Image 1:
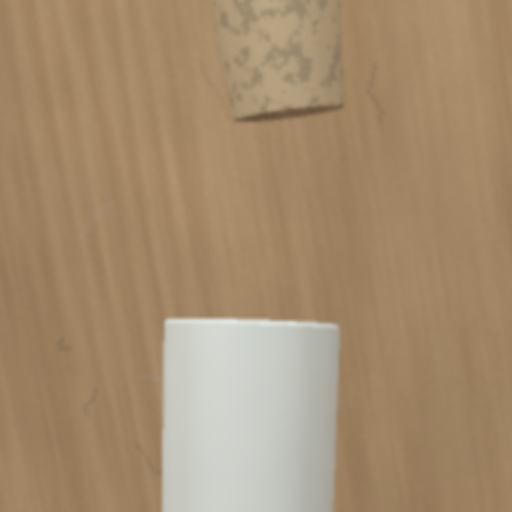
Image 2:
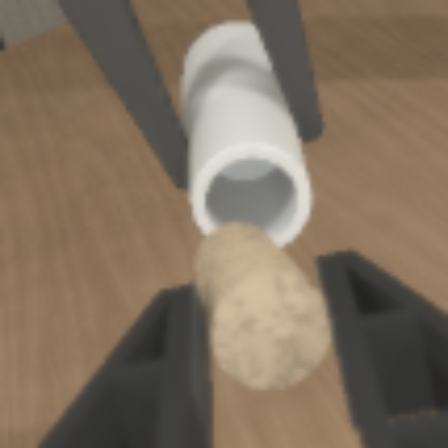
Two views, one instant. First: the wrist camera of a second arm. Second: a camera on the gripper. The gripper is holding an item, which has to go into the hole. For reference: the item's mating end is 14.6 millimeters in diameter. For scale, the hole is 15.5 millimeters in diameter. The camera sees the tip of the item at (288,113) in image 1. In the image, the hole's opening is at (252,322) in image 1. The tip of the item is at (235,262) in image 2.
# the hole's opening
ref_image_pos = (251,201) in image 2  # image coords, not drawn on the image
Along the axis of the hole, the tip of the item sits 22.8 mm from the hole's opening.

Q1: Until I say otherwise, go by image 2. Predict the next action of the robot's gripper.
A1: Swing the item's back end 7° left and 7° to the far side, pivoting on its tip. Move the item 3 mm right and 1 mm to the near side. Then slide it straight in.
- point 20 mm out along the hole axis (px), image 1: (256,139)
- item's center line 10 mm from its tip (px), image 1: (277,17)
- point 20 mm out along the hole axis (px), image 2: (257,249)
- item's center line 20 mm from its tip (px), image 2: (257,305)
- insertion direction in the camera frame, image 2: [0.02, -0.39, 0.92]
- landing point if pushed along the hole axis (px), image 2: (231,206)
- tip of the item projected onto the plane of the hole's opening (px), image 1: (282,323)
